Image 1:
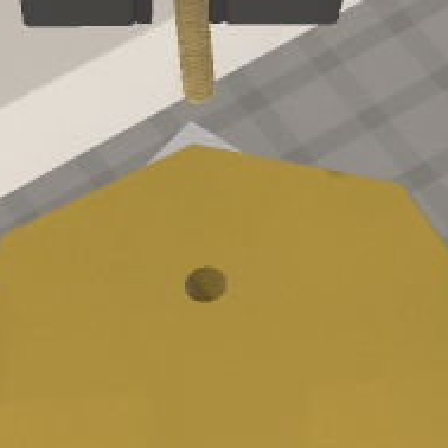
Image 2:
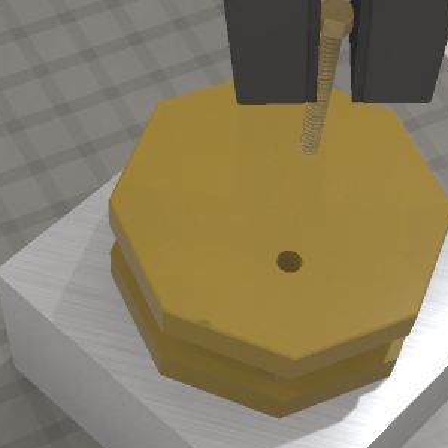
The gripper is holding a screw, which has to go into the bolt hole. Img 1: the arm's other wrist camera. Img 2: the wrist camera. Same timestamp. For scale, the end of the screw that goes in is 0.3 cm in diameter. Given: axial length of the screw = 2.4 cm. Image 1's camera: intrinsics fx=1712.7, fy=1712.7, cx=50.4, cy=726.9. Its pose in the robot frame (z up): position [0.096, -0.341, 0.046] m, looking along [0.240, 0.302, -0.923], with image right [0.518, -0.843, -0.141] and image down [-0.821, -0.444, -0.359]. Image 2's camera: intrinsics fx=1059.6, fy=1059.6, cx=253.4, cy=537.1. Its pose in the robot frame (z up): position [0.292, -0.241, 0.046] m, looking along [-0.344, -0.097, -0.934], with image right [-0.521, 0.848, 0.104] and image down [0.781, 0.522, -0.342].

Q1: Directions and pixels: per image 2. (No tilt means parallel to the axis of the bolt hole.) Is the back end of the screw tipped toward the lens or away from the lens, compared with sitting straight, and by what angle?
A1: Away from the lens, 4°

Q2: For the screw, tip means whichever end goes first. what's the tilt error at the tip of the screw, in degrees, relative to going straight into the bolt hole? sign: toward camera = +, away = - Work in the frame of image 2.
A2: +4°
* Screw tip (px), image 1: (199, 91)
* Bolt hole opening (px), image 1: (205, 284)
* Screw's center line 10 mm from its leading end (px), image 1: (192, 16)
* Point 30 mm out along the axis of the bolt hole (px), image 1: (186, 87)
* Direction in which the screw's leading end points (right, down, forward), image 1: [0.14, 0.29, 0.95]
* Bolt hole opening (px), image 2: (289, 261)
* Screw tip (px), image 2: (308, 149)
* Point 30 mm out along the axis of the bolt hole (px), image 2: (316, 142)
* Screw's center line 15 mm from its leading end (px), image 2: (325, 67)
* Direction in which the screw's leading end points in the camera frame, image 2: [-0.11, 0.41, 0.91]
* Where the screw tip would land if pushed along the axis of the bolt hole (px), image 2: (283, 263)
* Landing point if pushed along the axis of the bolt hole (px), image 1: (215, 279)

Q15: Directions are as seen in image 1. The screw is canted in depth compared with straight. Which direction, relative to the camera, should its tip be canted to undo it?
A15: Toward the camera

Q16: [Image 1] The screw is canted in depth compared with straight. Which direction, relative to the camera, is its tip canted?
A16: Away from the camera

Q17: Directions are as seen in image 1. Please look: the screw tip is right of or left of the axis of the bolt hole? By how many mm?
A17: 1 mm right

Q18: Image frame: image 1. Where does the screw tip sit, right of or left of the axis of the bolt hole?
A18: Right
